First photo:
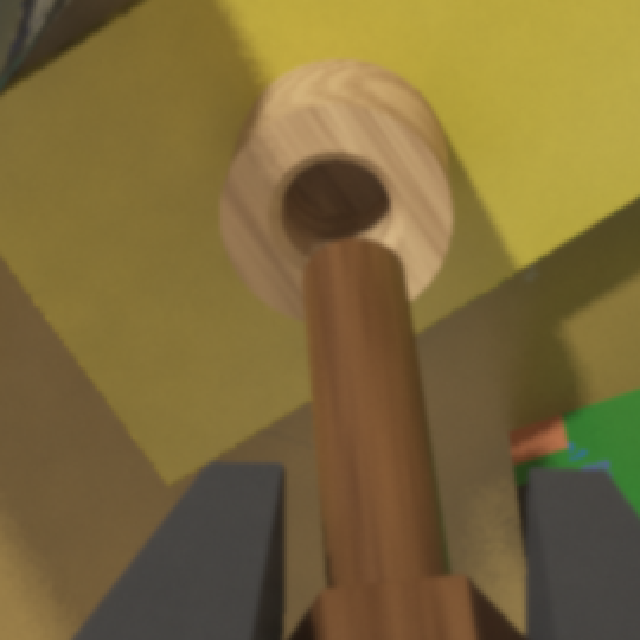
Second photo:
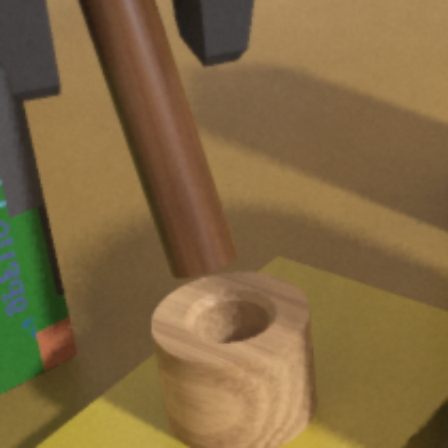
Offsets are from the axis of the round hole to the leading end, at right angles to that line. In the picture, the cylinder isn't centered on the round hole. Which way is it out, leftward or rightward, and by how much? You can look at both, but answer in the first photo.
Rightward, 2 mm
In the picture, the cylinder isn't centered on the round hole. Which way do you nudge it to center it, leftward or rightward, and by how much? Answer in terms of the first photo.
Leftward, 2 mm
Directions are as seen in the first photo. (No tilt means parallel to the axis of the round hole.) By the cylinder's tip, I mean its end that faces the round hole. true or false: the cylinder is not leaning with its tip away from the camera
true
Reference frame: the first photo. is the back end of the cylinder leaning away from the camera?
yes
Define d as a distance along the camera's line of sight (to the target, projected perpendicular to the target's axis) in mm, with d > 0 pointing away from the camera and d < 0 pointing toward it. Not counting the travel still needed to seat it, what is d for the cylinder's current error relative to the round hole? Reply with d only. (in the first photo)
3
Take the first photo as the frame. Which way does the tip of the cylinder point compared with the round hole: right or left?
Left
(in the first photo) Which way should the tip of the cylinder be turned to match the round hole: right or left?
Right
